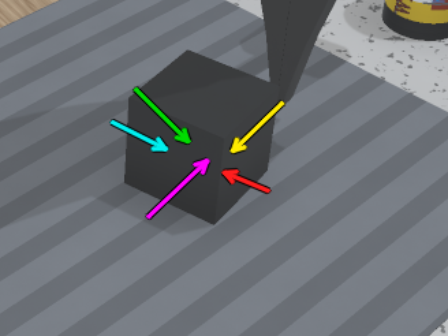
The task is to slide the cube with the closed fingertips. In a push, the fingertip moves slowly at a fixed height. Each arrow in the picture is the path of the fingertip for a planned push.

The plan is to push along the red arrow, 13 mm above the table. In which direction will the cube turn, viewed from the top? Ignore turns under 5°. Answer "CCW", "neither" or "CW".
neither
